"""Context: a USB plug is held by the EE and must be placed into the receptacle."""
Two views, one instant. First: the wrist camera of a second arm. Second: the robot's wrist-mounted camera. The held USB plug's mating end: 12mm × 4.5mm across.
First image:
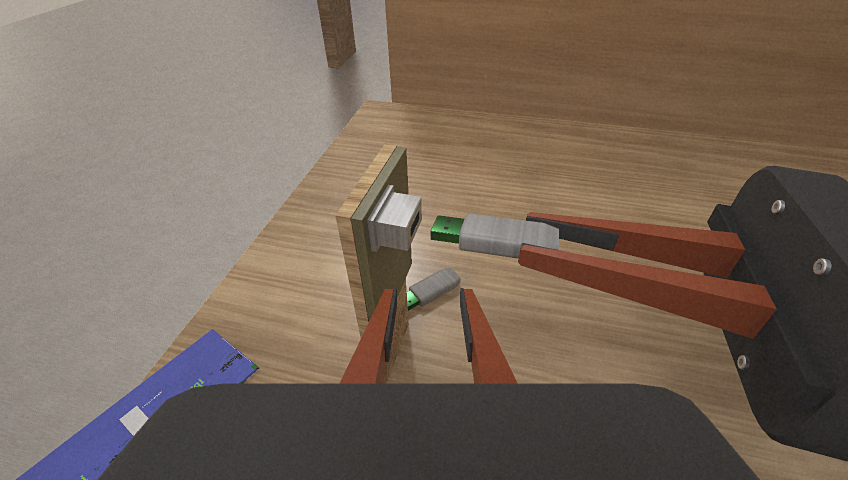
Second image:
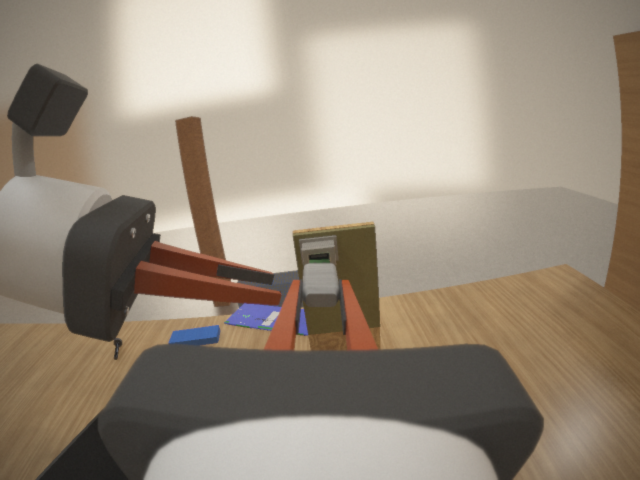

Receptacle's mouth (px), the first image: (415, 223)
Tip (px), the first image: (433, 227)
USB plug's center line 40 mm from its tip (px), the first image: (533, 240)
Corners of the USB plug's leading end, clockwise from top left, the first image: (437, 214), (437, 223), (430, 240), (430, 230)
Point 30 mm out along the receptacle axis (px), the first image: (487, 236)
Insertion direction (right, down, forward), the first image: [-0.96, -0.18, 0.20]
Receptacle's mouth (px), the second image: (319, 257)
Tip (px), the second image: (319, 263)
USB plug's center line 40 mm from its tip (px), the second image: (320, 291)
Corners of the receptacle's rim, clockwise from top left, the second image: (308, 255), (329, 252), (329, 260), (309, 262)
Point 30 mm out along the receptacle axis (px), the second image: (319, 278)
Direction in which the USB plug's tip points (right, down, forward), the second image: [-0.02, -0.29, 0.96]
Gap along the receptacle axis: 8 mm
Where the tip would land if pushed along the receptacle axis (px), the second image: (319, 258)
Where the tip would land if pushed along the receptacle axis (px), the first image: (415, 223)

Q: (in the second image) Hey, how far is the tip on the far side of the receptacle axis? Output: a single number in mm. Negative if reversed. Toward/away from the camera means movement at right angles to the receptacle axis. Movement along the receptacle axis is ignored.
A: 0

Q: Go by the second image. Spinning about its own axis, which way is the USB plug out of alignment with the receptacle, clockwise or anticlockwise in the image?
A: It's out clockwise.

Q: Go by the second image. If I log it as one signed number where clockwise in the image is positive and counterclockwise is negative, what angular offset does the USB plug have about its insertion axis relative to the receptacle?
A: 7°

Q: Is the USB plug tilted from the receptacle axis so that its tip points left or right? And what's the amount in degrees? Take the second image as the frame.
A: Left, 1°

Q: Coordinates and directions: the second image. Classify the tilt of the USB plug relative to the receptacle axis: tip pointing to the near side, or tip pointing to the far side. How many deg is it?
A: Far side, 2°

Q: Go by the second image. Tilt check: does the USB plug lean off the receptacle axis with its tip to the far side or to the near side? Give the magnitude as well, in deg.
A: Far side, 2°
